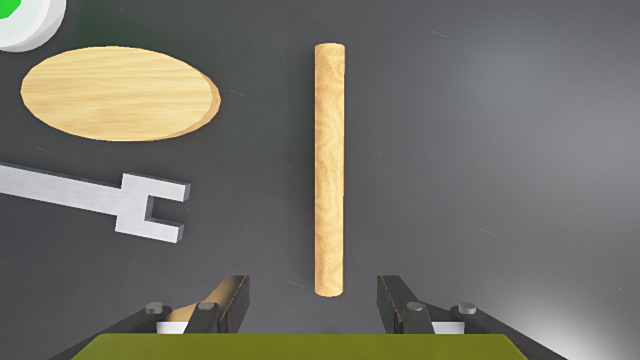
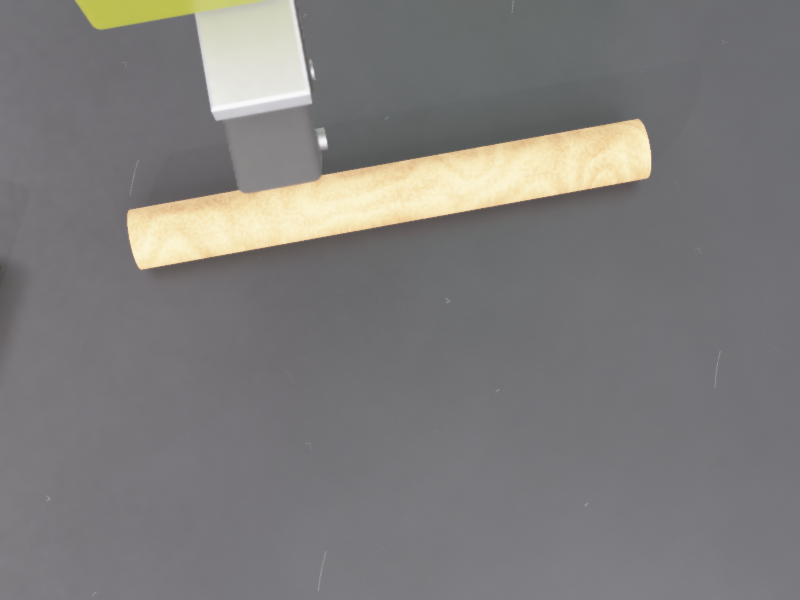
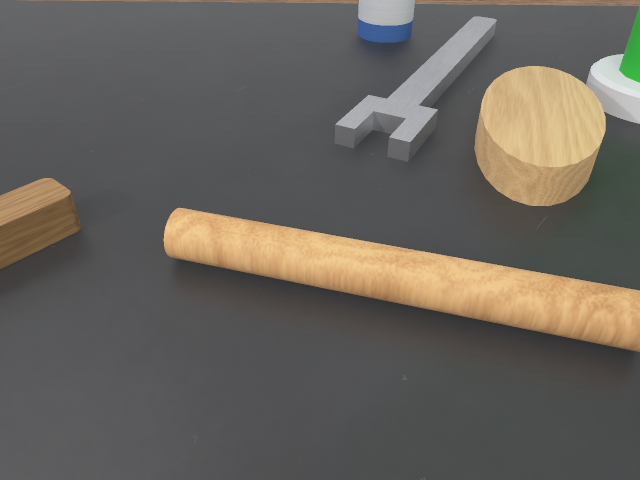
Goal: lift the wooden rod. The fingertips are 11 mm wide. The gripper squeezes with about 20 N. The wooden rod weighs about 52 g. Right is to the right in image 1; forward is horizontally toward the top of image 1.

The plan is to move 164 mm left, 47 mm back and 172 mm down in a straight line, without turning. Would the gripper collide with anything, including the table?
No
